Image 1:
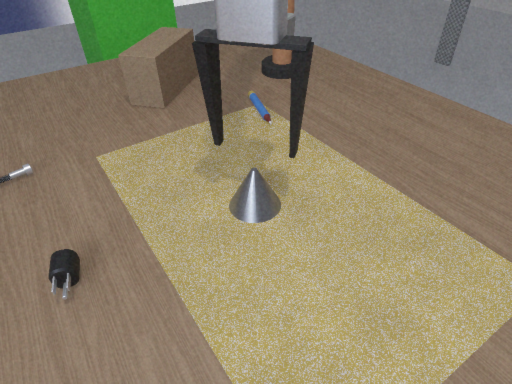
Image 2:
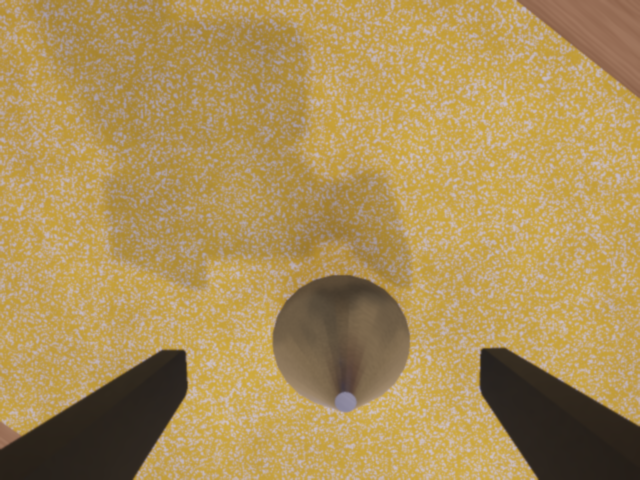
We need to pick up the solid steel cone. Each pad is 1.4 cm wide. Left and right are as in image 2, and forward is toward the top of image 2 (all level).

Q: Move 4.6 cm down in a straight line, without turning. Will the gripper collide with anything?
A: No.
